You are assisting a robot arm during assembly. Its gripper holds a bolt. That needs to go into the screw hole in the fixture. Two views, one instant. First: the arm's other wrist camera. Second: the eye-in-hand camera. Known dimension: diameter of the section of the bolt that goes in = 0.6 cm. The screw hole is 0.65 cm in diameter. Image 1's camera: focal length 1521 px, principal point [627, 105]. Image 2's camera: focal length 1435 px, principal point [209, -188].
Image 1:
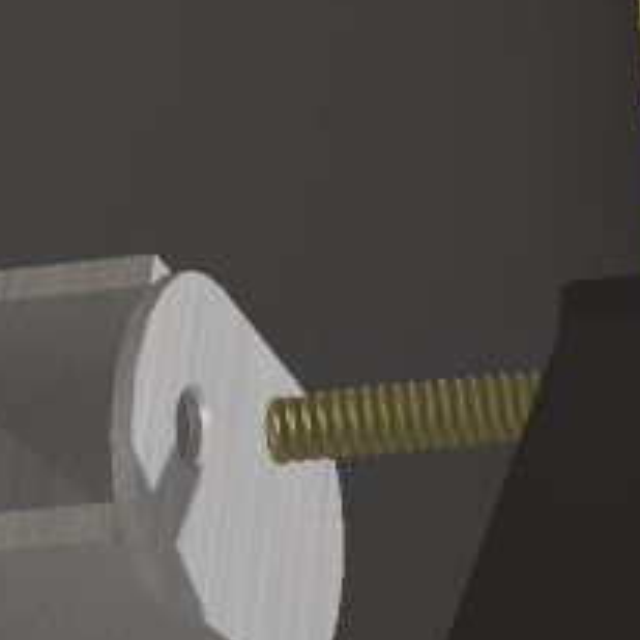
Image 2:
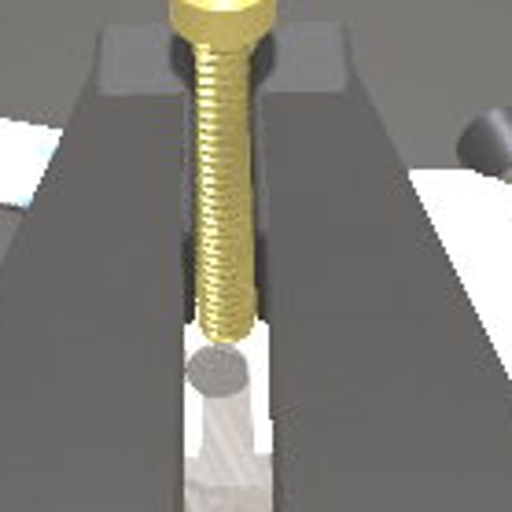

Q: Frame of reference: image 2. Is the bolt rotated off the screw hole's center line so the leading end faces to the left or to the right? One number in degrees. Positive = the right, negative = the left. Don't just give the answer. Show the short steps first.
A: Leading end at [226, 322]
30 mm back along its center line: [223, 99]
If it were straight, that would be at [215, 106]
The difference has a component of 9.3 px to the right
At about 11.08 px/mm, that's 9.3 / 11.08 = 0.8 mm
Its tail end leans asin(0.8 / 30) = 2° that way, so its leading end points to the left
Answer: -2
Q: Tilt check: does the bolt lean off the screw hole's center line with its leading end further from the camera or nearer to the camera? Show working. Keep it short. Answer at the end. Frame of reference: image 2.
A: If it were straight, the bolt would be seen about 38° from end-on
It's seen about 39° from end-on
Its tail end leans 39 - 38 = 1° further from the camera, so its leading end points nearer to the camera
Answer: nearer
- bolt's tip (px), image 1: [275, 430]
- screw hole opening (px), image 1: [193, 427]
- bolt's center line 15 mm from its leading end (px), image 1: [447, 414]
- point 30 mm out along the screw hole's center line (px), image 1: [535, 394]
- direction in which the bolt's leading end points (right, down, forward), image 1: [-0.99, 0.11, 0.06]
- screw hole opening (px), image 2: [217, 366]
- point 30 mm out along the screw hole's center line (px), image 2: [204, 161]
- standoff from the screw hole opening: 7.0 mm
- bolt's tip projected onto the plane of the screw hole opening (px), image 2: [229, 366]
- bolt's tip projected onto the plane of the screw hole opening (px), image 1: [197, 437]
